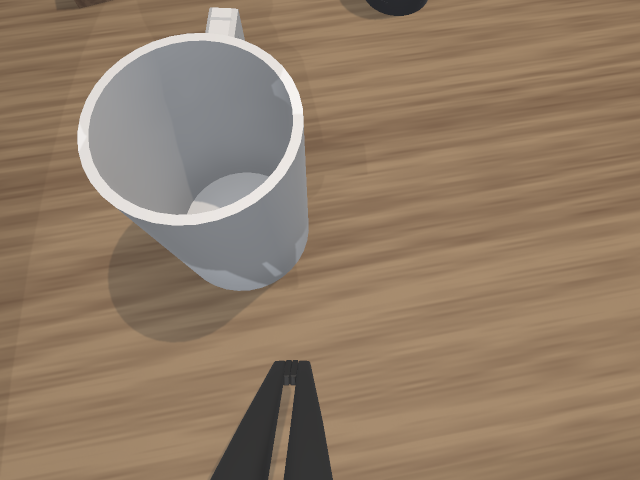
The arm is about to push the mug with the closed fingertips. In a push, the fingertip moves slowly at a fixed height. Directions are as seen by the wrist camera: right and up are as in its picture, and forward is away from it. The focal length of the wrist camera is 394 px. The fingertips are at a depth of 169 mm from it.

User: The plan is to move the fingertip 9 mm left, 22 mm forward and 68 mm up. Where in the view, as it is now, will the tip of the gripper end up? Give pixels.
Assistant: (277, 209)

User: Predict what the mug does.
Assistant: It slides, and turns counterclockwise by about 15° (seen from above).

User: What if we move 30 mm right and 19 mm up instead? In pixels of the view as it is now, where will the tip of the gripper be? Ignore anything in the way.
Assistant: (361, 319)

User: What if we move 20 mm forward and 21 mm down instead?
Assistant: (295, 394)

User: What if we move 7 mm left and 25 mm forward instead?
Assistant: (280, 348)

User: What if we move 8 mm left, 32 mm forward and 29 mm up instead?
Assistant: (281, 287)

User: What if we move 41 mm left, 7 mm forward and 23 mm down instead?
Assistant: (202, 411)

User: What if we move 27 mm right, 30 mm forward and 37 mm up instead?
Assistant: (349, 272)
